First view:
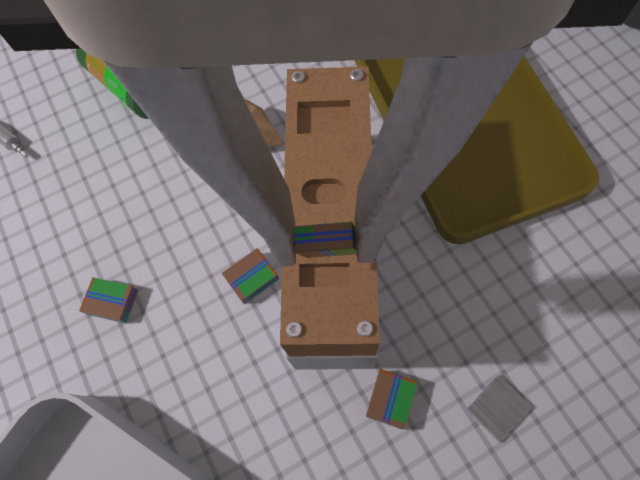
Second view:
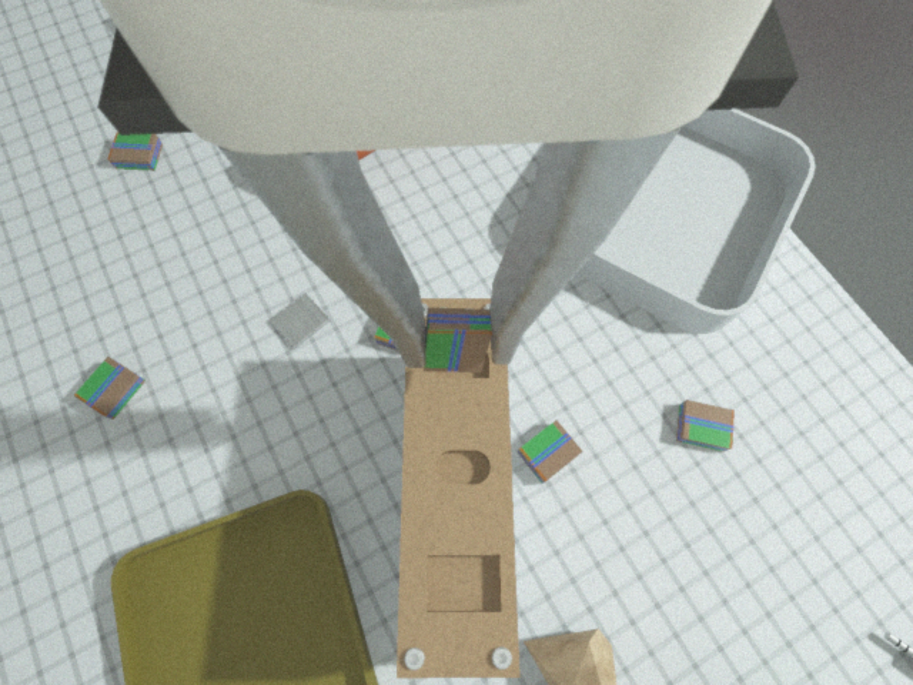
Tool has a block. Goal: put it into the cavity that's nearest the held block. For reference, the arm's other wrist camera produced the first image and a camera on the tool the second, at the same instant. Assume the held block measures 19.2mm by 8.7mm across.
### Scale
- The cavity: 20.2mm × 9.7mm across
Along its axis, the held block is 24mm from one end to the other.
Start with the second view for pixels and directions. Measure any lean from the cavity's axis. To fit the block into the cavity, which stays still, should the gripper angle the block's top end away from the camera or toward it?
Angle the top end 14.7 degrees toward the camera.

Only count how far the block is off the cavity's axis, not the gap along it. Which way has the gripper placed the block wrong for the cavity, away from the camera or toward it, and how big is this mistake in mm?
Toward the camera, 5 mm.

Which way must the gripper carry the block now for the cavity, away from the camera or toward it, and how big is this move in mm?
Away from the camera, 5 mm.

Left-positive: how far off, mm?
4 mm

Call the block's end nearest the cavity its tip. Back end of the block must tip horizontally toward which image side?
Left

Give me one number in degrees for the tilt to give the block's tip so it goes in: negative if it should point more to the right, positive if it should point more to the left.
-5.4°

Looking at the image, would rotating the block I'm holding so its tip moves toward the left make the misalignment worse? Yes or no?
Yes

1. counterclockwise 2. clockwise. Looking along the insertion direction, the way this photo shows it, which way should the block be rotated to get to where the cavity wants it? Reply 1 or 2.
2

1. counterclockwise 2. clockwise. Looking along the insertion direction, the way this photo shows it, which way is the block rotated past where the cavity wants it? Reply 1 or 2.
1
